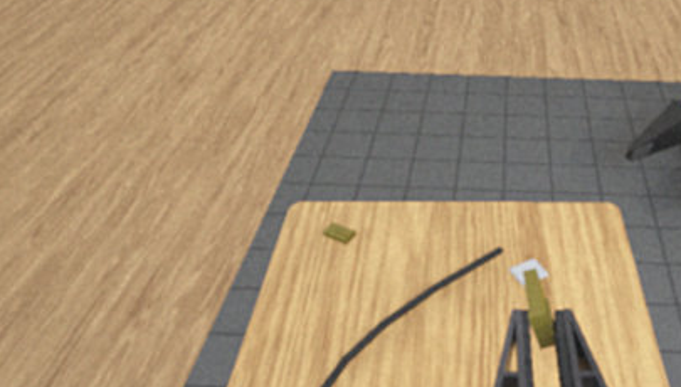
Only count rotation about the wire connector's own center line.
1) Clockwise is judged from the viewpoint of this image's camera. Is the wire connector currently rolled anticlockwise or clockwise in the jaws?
Anticlockwise
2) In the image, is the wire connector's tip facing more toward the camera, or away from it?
Away
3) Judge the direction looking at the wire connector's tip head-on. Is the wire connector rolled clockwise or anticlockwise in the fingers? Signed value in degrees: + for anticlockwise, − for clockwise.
-17
